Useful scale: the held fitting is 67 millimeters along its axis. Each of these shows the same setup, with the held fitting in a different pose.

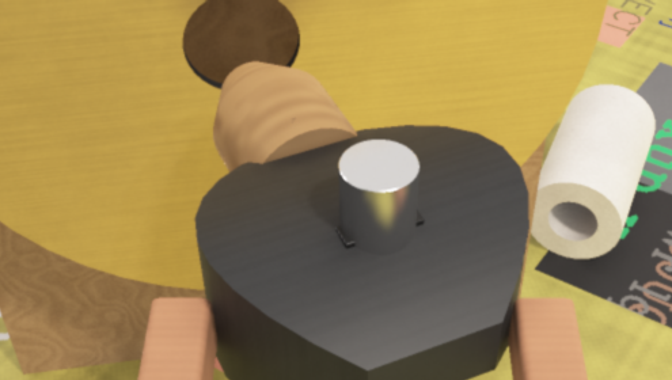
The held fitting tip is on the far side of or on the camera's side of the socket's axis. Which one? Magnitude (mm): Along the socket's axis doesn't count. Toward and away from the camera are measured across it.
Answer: 0.0 mm
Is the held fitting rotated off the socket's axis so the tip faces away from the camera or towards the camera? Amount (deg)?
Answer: Towards, 1°
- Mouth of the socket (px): (241, 43)
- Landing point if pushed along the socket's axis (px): (242, 42)

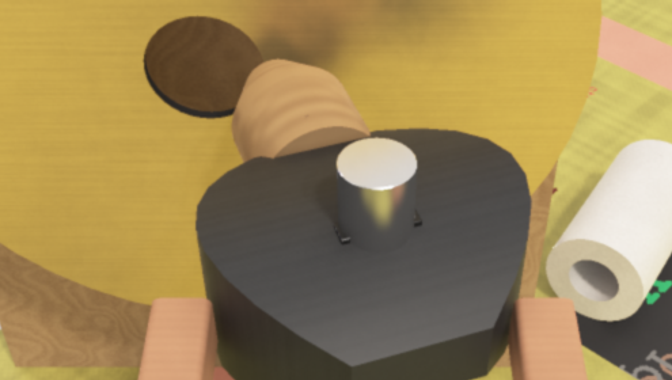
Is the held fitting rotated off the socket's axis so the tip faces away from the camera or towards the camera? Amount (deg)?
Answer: Away, 4°
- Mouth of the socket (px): (204, 69)
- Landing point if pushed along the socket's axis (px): (275, 72)

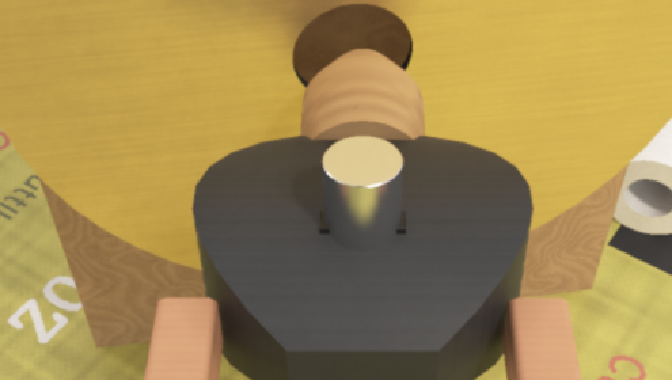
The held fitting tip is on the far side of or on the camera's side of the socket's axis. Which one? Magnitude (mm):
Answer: Far side, 3.4 mm
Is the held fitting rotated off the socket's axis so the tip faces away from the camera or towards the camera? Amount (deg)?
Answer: Away, 8°
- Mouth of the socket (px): (352, 54)
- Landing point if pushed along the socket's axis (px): (361, 68)

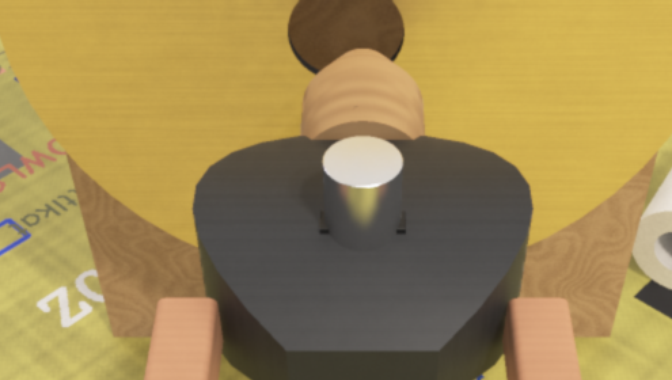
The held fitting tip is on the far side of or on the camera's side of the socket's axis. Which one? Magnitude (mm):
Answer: Far side, 1.5 mm
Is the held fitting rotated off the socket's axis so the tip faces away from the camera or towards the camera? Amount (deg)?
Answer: 0°
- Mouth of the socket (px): (346, 33)
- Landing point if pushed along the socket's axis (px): (362, 41)

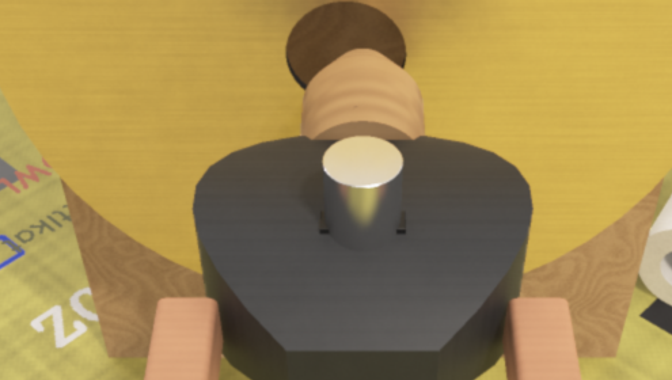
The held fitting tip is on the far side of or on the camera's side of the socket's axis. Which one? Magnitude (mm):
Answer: Far side, 2.2 mm
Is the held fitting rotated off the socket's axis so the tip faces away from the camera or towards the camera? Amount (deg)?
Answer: 0°
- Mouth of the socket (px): (346, 55)
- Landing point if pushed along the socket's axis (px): (362, 66)
